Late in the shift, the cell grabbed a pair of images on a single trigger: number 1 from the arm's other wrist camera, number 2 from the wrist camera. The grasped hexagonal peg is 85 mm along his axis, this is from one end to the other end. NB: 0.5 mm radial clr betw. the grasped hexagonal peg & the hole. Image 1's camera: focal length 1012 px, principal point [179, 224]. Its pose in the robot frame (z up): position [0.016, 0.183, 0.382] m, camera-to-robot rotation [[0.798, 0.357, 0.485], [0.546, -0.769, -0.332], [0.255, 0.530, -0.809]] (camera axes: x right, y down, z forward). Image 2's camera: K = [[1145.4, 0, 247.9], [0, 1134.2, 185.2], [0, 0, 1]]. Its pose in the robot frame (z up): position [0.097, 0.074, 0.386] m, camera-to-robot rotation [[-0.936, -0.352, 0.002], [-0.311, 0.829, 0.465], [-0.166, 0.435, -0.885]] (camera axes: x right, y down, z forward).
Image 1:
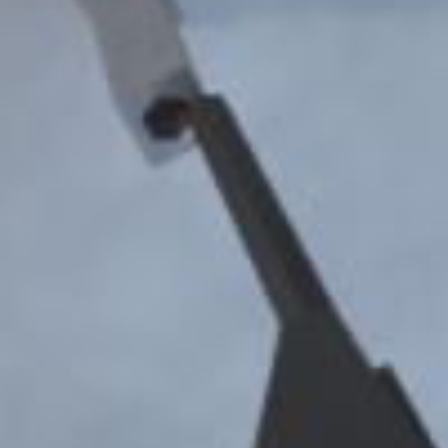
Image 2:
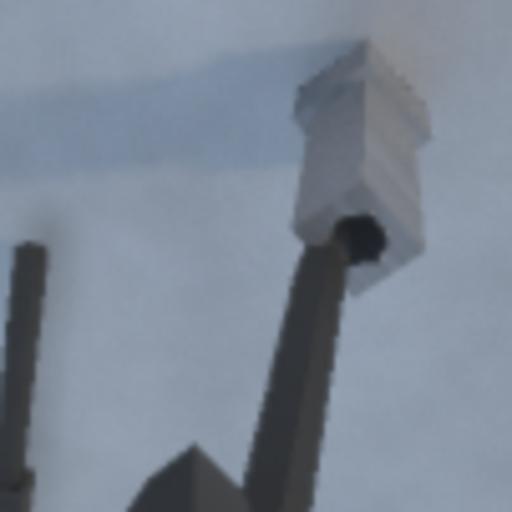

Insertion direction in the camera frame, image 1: [-0.18, -0.57, 0.80]
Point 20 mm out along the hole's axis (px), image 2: [355, 315]
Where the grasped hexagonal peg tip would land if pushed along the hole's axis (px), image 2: [322, 259]
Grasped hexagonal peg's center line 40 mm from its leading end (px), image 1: [293, 287]
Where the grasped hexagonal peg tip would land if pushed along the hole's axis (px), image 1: [204, 105]
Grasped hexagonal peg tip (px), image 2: [321, 266]
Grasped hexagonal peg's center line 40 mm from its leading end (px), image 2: [286, 445]

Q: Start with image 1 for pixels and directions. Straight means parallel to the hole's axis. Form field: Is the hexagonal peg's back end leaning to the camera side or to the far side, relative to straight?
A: The back end leans 2° to the far side.

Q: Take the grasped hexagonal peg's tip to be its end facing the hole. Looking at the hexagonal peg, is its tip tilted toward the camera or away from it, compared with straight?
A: toward
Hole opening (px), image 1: [169, 119]
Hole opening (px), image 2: [358, 240]

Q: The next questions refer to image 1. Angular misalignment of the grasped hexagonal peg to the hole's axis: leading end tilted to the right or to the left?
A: Left
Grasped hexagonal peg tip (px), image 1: [207, 112]
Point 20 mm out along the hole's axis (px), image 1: [195, 193]

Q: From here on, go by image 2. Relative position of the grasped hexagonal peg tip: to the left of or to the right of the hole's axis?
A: Left

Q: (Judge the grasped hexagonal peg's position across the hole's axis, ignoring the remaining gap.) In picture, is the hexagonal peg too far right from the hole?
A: No
